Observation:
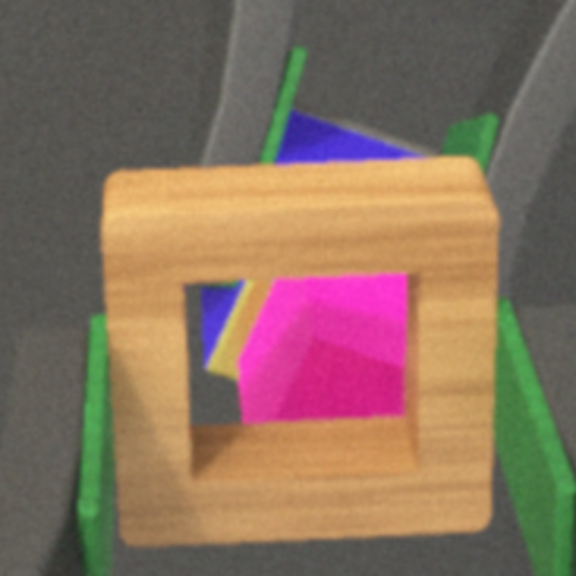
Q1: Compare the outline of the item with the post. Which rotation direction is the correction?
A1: Clockwise

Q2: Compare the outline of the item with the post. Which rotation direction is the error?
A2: Counterclockwise

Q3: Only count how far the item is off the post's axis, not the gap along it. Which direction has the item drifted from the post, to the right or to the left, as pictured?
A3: It has drifted to the left.

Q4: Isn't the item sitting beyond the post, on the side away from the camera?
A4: No

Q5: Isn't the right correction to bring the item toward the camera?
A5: No

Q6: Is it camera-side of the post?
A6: Yes.
